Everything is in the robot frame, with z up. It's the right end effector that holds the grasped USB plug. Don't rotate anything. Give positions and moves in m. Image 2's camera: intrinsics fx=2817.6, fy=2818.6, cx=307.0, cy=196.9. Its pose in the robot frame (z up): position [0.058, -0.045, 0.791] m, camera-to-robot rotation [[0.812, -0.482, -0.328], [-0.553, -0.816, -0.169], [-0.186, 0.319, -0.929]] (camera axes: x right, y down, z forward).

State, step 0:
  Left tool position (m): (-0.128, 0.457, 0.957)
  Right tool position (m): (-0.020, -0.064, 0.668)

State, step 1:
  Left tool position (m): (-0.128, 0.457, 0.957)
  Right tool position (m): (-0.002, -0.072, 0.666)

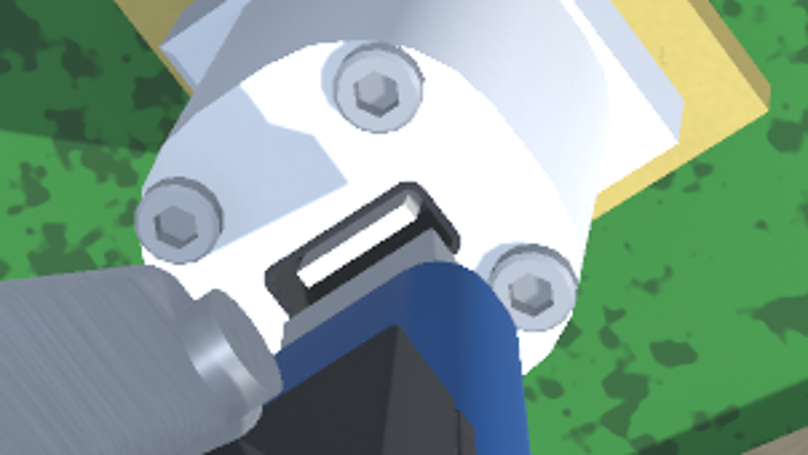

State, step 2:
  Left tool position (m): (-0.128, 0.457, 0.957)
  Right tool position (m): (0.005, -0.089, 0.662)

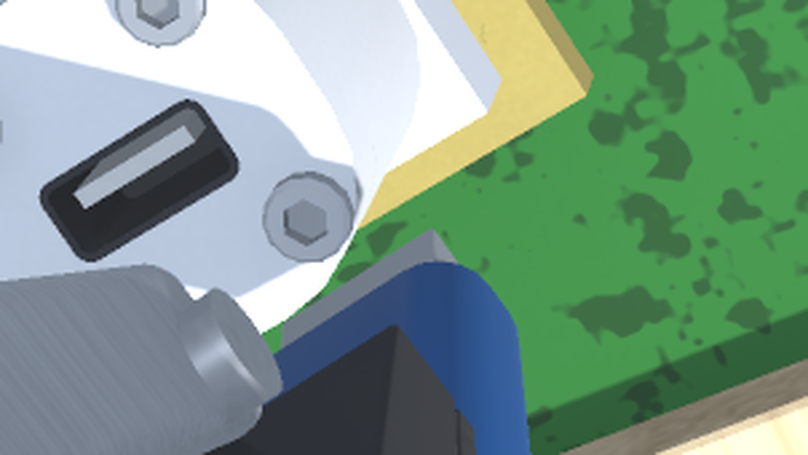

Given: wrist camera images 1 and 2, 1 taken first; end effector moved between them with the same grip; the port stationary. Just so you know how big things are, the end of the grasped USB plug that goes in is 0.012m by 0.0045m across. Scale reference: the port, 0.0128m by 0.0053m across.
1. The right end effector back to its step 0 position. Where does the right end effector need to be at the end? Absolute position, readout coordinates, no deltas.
(-0.020, -0.064, 0.668)
